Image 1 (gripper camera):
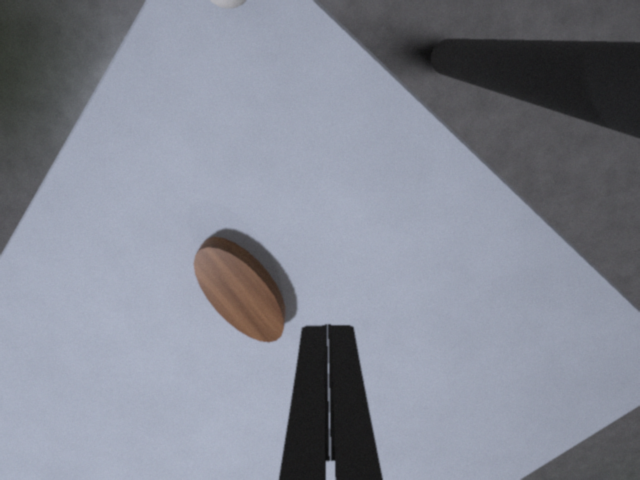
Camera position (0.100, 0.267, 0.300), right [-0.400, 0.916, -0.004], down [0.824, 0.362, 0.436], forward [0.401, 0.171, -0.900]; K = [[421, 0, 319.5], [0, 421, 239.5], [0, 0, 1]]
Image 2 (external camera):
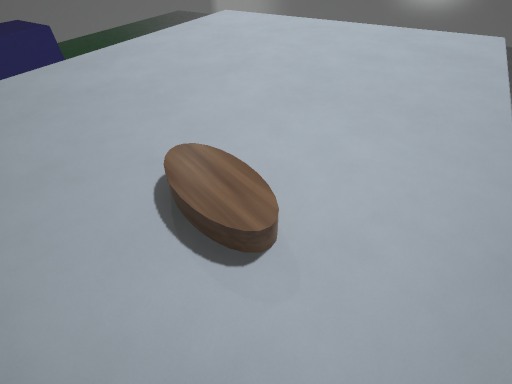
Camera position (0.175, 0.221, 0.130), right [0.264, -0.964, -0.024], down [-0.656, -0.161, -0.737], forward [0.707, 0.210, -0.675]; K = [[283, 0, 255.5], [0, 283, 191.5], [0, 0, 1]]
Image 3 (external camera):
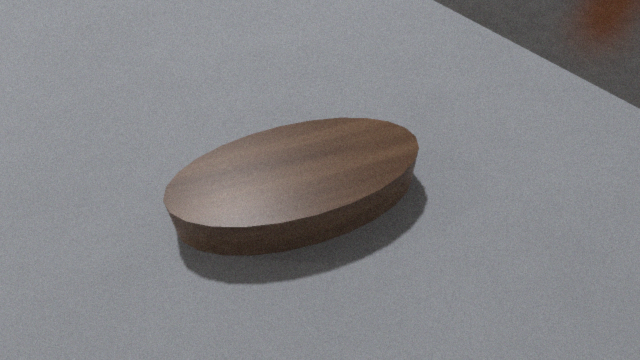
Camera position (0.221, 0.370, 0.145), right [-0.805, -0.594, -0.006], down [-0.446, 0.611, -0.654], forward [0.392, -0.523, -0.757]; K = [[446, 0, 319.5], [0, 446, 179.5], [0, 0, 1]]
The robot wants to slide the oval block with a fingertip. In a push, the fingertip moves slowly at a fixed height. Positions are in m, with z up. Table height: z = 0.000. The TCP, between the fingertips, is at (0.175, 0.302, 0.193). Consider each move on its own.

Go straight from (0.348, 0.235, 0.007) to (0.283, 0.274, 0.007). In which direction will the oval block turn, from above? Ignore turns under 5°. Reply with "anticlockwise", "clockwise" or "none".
clockwise

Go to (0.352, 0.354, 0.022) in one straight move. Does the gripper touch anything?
No

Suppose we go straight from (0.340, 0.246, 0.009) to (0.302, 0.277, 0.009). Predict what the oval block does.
It slides along with almost no turn.
